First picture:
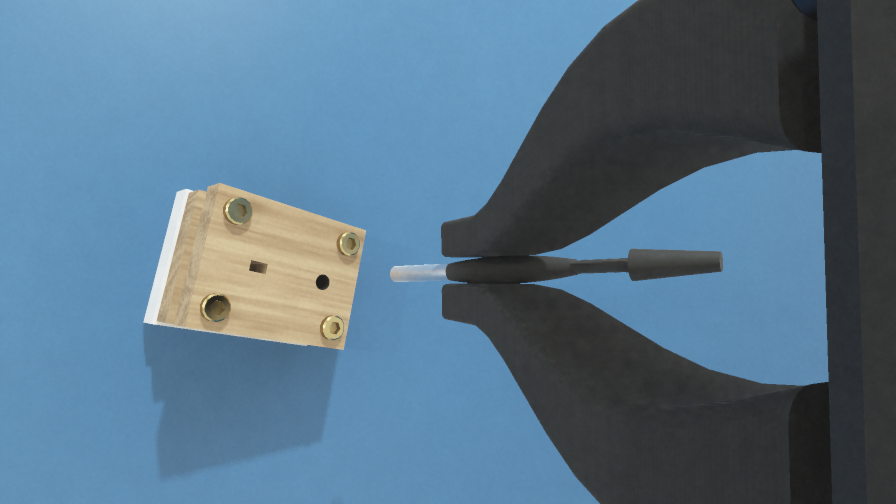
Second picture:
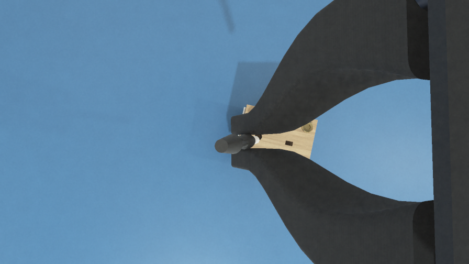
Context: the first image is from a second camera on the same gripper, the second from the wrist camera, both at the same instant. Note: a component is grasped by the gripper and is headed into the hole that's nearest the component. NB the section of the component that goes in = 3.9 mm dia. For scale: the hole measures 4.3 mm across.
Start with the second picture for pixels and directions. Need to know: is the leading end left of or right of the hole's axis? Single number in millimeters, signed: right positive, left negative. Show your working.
Leading end at (255, 139), hole at (258, 136)
Gap along the axis ≈ 26.9 mm
Pushed straight in, it lands at (251, 140)
Its miss has a component of 7.0 px left
Scale that way ≈ 1.69 px/mm
Offset = 7.0 / 1.69 = 4.1 mm
So: -4.1

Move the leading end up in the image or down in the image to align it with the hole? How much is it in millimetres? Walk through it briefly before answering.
Leading end at (255, 139), hole at (258, 136)
Gap along the axis ≈ 26.9 mm
Pushed straight in, it lands at (251, 140)
Its miss has a component of 3.6 px down in the image
Scale that way ≈ 1.69 px/mm
Offset = 3.6 / 1.69 = 2.1 mm
So: Up, 2.1 mm

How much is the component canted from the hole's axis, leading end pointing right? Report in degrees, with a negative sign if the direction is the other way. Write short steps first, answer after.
Leading end at (255, 139)
50 mm back along its center line: (237, 143)
If it were straight, that would be at (269, 138)
The difference has a component of 31.8 px left
At about 3.06 px/mm, that's 31.8 / 3.06 = 10.4 mm
Its tail end leans asin(10.4 / 50) = 12° that way, so its leading end points right
So: +12
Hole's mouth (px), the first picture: (322, 282)
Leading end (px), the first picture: (395, 274)
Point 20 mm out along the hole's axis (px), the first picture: (364, 282)
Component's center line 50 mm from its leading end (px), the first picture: (594, 266)
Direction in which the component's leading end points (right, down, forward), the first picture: [-0.82, 0.05, 0.57]
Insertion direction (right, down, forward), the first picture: [-0.69, 0.03, 0.73]
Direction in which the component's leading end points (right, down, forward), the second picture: [0.19, 0.00, 0.98]
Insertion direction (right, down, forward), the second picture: [-0.02, 0.03, 1.00]
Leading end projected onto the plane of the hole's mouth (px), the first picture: (336, 274)

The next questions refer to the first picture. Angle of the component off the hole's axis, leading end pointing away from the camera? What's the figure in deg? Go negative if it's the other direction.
-12
